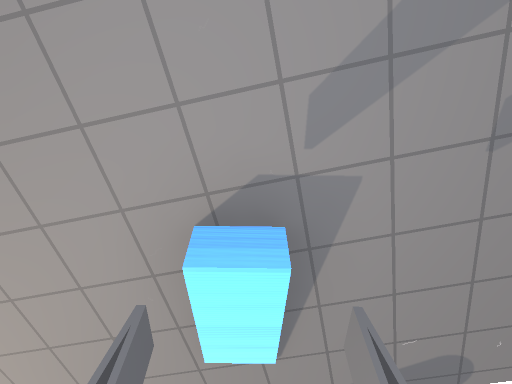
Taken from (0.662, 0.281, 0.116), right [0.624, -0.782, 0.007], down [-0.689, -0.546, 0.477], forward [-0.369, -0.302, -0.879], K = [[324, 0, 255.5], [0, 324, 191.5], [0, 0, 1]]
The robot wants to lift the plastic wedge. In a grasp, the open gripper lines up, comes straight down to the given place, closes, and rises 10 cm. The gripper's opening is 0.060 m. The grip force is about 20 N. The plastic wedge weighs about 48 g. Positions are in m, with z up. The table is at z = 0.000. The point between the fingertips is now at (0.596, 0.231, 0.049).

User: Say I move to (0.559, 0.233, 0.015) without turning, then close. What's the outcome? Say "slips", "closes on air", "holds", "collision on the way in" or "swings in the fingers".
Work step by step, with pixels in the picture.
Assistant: Open fingertips: (124, 304) and (262, 305)
Their height above the table: 0.015 m
Way in: a finger hits the plastic wedge at (267, 299).
Answer: collision on the way in
